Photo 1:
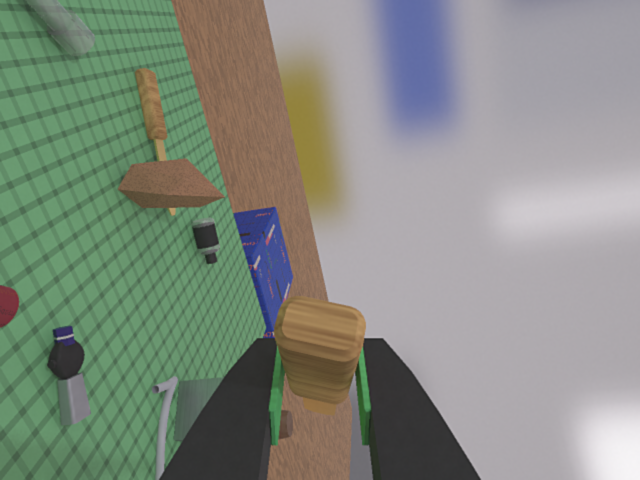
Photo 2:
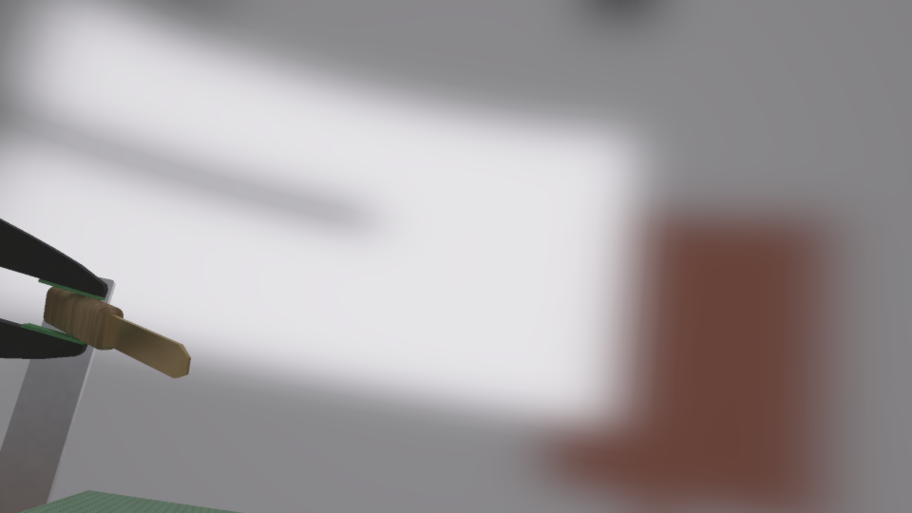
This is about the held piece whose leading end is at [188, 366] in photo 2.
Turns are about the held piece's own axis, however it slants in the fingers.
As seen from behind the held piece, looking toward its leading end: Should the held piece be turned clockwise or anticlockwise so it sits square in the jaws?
Anticlockwise
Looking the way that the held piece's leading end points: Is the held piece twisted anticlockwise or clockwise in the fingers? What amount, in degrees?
12.6° clockwise
